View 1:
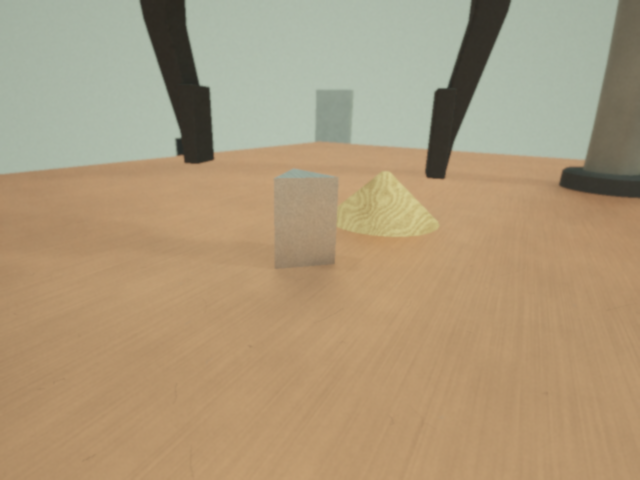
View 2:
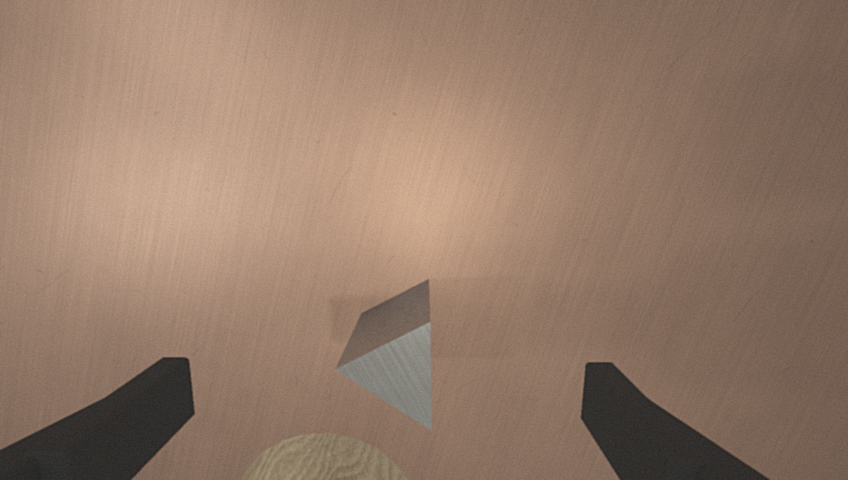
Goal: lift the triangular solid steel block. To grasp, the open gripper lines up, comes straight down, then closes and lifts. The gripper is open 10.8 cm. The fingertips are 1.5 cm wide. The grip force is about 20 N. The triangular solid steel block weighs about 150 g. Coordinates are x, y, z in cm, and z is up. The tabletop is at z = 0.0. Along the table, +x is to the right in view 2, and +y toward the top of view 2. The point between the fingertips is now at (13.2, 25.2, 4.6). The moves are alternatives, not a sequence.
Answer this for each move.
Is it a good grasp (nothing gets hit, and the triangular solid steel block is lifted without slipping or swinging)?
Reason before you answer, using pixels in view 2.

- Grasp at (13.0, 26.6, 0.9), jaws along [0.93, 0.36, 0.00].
Open fingertips: (261, 347) and (532, 247)
Their height above the table: 0.9 cm
Way in: clear.
The fingers overlap it by 3.5 cm from their tips.
Width at the pads: 2.9 cm
Once gripped, the pads press on it head-on.
Weight: about 150 g
Center of mass: (403, 341), 0.9 cm horizontally from the middle of where it's gripped
The pads can hold that.
Answer: Yes

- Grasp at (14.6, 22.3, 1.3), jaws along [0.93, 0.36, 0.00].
Open fingertips: (304, 455) and (571, 363)
Their height above the table: 1.3 cm
Way in: clear.
Between the pads: nothing. They close 0.7 cm to the side of it.
Answer: No

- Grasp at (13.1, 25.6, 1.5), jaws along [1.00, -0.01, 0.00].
Open fingertips: (242, 329) and (543, 332)
Their height above the table: 1.5 cm
Way in: clear.
The fingers overlap it by 2.9 cm from their tips.
Width at the pads: 2.6 cm
Once gripped, the pads press on it head-on.
Weight: about 150 g
Center of mass: (403, 341), 0.4 cm horizontally from the middle of where it's gripped
The pads can hold that.
Answer: Yes

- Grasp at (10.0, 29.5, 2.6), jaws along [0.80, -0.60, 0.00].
Open fingertips: (139, 115) and (428, 323)
Their height above the table: 2.6 cm
Way in: a finger hits the triangular solid steel block at (413, 369).
Answer: No

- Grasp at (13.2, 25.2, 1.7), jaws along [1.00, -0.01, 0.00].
Open fingertips: (243, 340) and (548, 344)
Their height above the table: 1.7 cm
Way in: clear.
The fingers overlap it by 2.6 cm from their tips.
Width at the pads: 2.6 cm
Once gripped, the pads press on it head-on.
Weight: about 150 g
Center of mass: (403, 341), 0.4 cm horizontally from the middle of where it's gripped
The pads can hold that.
Answer: Yes

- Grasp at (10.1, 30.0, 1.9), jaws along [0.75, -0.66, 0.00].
Open fingertips: (163, 92) and (422, 311)
Their height above the table: 1.9 cm
Way in: a finger hits the triangular solid steel block at (405, 362).
Answer: No

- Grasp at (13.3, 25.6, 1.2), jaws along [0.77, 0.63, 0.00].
Open fingertips: (293, 409) and (519, 232)
Their height above the table: 1.2 cm
Way in: clear.
The fingers overlap it by 3.2 cm from their tips.
Width at the pads: 2.8 cm
Once gripped, the pads press on it about 10° from head-on.
Weight: about 150 g
Center of mass: (403, 341), 0.5 cm horizontally from the middle of where it's gripped
The pads can hold that.
Answer: Yes

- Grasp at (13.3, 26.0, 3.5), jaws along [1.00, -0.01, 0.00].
Open fingertips: (217, 342) and (573, 346)
Their height above the table: 3.5 cm
Way in: clear.
The fingers overlap it by 0.8 cm from their tips.
Width at the pads: 2.6 cm
Once gripped, the pads press on it head-on.
Weight: about 150 g
Center of mass: (403, 341), 0.5 cm horizontally from the middle of where it's gripped
The pads can hold that.
Answer: Yes
